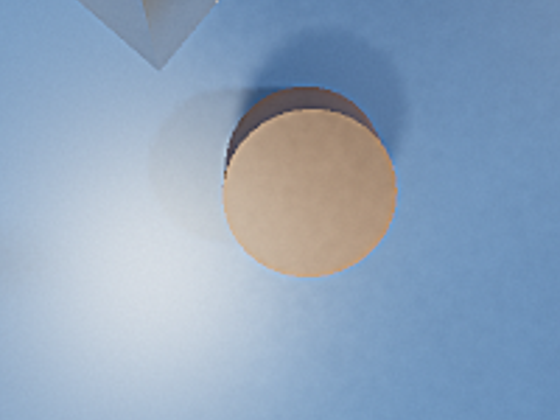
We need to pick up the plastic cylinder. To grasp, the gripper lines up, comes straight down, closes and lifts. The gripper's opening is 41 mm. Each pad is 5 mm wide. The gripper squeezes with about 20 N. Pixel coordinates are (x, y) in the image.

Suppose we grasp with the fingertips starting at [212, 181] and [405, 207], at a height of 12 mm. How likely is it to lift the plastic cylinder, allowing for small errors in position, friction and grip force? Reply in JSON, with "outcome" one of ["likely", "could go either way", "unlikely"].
{"outcome": "likely"}
